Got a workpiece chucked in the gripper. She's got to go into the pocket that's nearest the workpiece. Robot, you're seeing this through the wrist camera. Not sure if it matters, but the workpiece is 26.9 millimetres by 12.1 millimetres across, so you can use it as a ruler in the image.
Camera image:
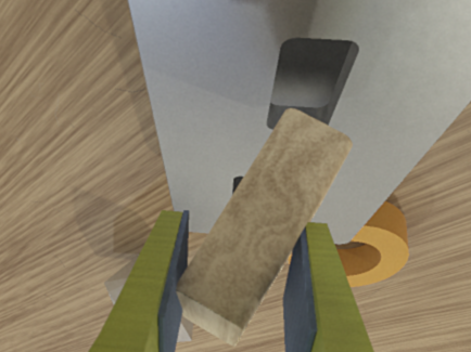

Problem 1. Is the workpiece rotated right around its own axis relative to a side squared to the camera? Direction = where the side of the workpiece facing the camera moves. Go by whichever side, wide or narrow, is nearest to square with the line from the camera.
No

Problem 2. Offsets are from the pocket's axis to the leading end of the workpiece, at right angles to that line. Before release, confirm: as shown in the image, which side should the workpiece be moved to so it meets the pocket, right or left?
Left

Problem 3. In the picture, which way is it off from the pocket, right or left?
right

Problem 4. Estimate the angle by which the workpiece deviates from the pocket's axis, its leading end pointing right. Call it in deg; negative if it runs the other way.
25.1

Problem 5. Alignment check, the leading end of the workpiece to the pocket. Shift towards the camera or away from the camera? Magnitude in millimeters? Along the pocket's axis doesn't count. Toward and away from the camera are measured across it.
Away, 1.1 mm

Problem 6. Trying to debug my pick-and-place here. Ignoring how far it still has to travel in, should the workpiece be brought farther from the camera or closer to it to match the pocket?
Farther

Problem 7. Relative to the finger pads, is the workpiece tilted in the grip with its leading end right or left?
Right

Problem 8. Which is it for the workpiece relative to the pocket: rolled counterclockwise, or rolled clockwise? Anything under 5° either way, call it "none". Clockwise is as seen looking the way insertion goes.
none

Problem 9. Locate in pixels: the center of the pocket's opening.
x=306, y=92

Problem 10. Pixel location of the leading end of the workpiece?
x=305, y=162

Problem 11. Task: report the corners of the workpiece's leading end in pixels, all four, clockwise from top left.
x=286, y=103, x=356, y=139, x=319, y=207, x=268, y=179

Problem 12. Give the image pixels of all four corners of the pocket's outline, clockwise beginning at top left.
x=282, y=36, x=363, y=40, x=324, y=133, x=265, y=129

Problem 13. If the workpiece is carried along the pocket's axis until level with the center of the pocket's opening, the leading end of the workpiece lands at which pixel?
x=310, y=88

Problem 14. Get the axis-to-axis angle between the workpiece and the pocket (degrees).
25.4°
